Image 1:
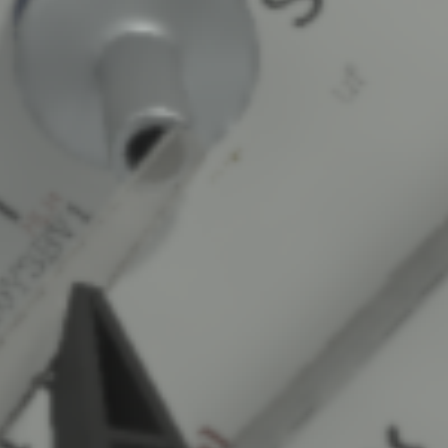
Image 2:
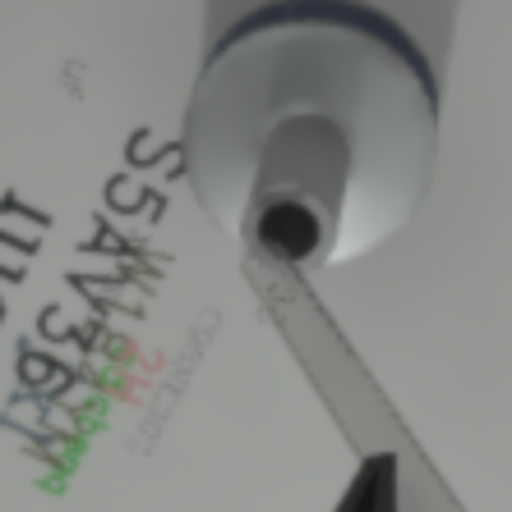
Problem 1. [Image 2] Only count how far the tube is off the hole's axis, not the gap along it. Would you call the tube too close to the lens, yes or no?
No

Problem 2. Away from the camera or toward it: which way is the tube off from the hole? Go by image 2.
away

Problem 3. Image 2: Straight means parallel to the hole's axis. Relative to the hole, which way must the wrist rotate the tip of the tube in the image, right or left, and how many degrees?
Right, 20 degrees

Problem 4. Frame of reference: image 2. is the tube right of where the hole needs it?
no

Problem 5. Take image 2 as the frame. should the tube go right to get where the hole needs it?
yes

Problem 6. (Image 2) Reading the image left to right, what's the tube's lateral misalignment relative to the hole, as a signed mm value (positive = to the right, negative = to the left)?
-2.1 mm
